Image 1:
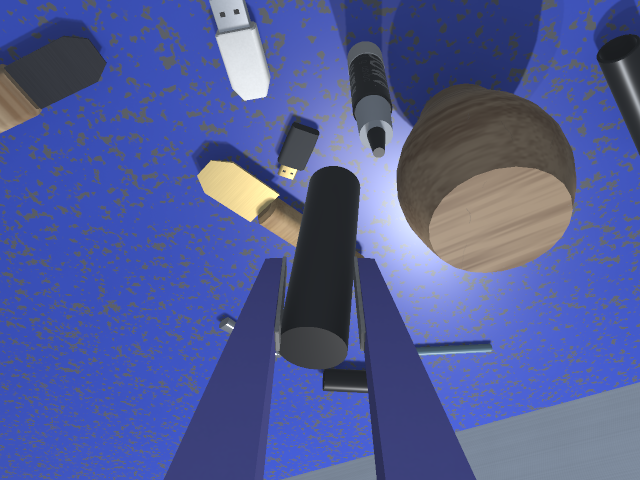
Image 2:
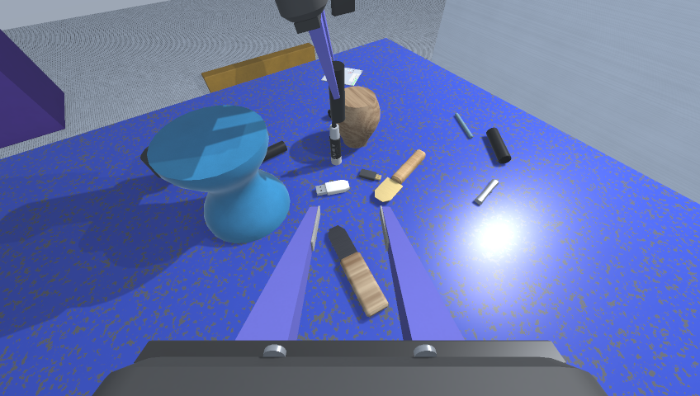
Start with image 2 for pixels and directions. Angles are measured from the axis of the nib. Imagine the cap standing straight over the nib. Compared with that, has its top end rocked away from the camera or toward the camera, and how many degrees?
Toward the camera, 5.9 degrees.
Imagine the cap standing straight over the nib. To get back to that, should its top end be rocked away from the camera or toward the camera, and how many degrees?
Away from the camera, 5.9 degrees.
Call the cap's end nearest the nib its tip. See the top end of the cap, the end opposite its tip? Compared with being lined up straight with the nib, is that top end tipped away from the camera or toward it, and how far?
Toward the camera, 5.9 degrees.
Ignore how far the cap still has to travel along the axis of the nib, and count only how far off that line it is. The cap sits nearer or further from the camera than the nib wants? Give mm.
Nearer, 13.5 mm.
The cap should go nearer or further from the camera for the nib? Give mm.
Further, 13.5 mm.
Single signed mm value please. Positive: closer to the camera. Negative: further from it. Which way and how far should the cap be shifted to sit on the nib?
-13.5
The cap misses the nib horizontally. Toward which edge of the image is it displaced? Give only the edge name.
right
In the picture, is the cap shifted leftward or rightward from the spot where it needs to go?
It's shifted rightward.
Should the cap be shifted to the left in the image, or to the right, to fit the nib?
It should be shifted to the left.
